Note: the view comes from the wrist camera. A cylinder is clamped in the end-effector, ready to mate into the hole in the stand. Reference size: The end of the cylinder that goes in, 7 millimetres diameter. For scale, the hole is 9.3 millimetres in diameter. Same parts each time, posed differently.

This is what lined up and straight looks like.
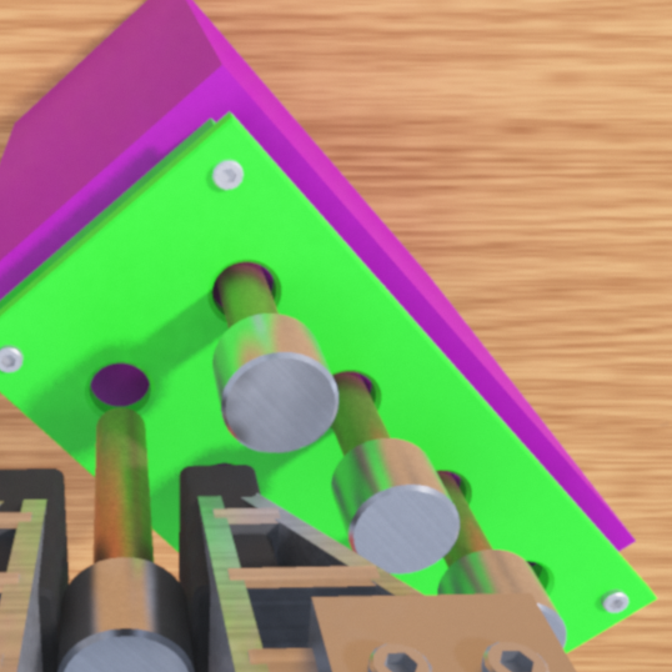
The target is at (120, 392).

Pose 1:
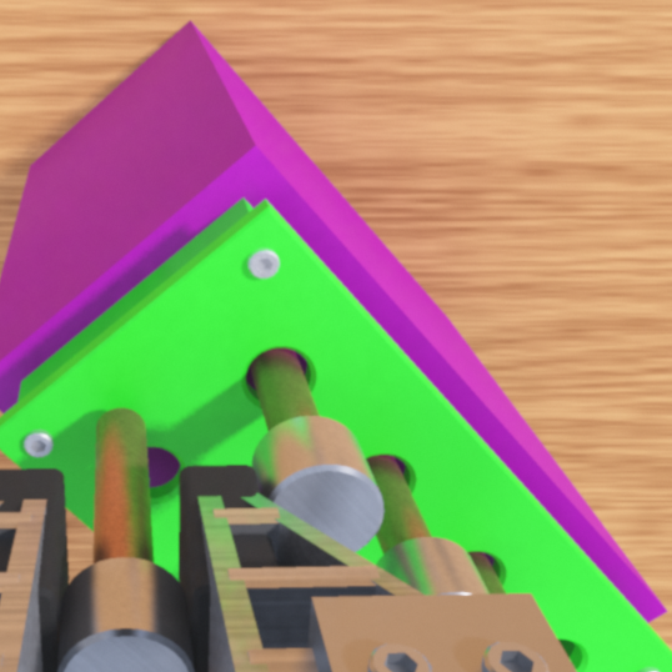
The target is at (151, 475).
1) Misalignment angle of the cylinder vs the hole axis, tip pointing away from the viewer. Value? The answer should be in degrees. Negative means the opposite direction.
0
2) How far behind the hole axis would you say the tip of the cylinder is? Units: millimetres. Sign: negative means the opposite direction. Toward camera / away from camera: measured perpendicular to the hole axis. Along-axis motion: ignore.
-10.6
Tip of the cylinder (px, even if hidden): (120, 425)
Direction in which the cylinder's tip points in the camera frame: [0.00, -0.39, 0.92]

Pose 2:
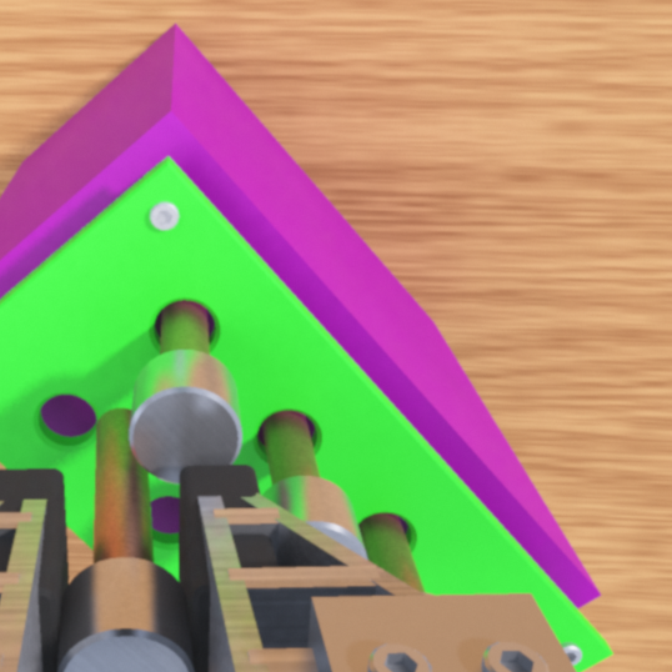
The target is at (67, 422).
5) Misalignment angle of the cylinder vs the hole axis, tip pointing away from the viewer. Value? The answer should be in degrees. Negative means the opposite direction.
-2
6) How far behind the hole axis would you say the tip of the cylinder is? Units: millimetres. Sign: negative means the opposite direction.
-8.0
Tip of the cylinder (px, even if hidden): (120, 425)
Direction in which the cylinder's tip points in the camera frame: [0.00, -0.39, 0.92]

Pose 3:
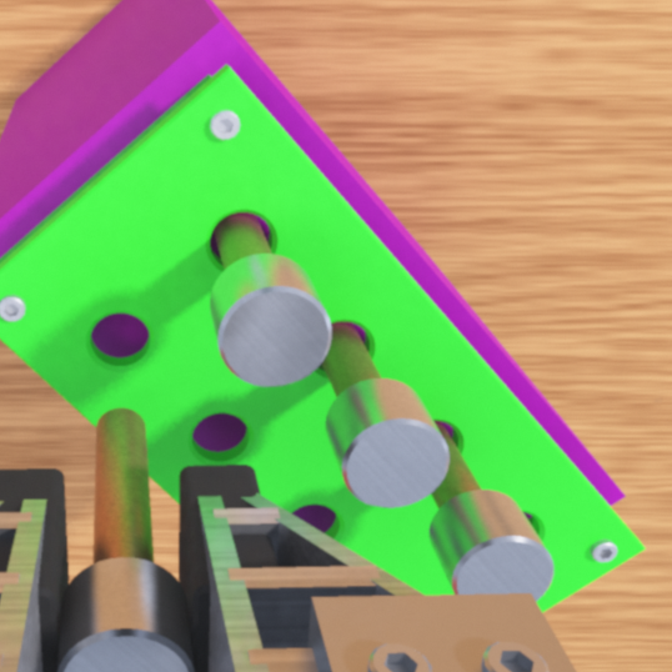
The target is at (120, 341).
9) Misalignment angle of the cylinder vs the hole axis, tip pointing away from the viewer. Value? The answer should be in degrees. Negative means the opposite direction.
0
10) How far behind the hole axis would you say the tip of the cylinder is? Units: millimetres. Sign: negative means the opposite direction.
+5.3
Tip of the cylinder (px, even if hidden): (120, 425)
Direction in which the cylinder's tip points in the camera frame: [0.00, -0.39, 0.92]

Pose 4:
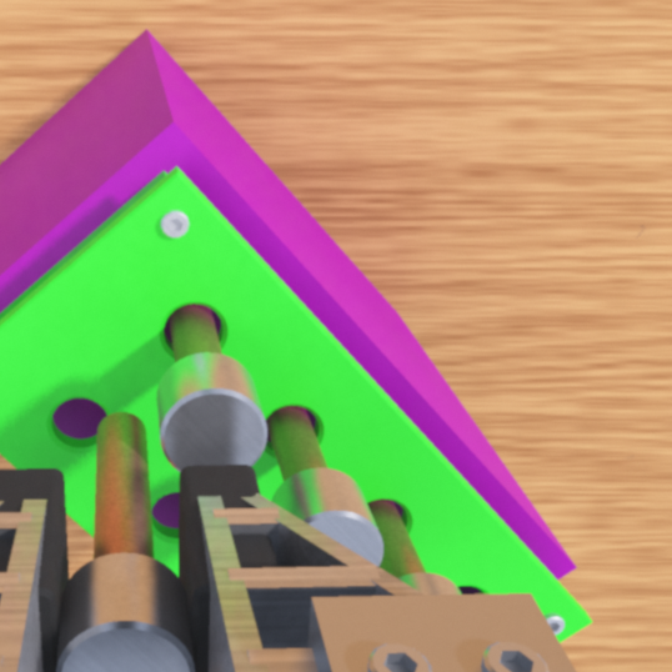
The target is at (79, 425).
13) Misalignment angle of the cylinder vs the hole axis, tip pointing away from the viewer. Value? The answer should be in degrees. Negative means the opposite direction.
0
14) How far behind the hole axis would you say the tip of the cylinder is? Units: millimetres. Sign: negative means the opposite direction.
-9.0
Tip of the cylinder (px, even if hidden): (121, 430)
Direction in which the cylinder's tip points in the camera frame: [0.00, -0.36, 0.93]

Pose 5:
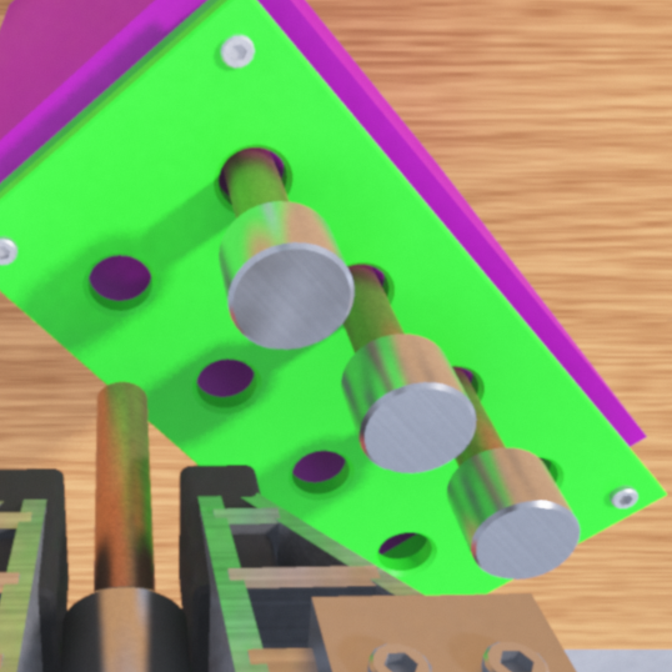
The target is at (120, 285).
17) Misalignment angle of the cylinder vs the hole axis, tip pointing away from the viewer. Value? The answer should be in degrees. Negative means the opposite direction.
-7
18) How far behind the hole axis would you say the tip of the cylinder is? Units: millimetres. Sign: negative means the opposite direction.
+11.3
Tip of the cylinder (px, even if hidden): (121, 395)
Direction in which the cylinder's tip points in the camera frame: [0.00, -0.59, 0.81]

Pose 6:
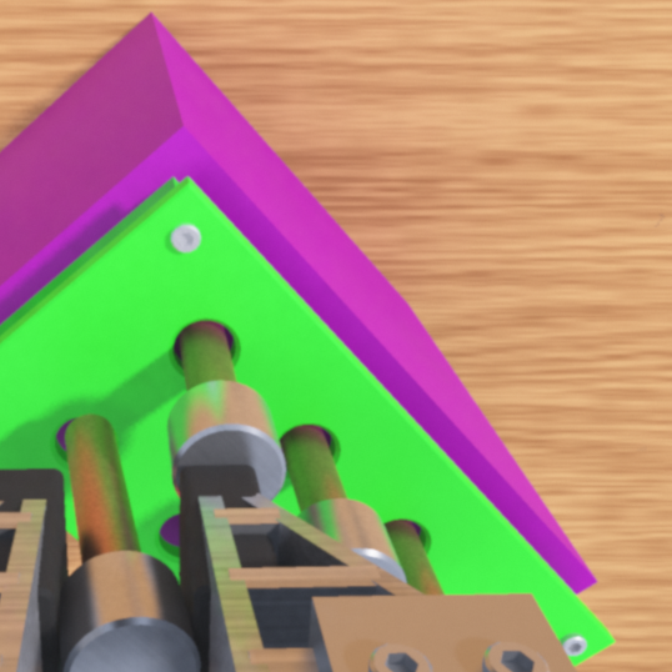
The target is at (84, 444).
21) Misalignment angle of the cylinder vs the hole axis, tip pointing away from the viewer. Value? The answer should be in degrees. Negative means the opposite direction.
+3
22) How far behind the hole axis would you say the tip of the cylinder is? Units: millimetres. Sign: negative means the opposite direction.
-8.1
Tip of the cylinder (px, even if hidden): (89, 432)
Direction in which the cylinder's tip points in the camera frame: [-0.12, -0.34, 0.93]
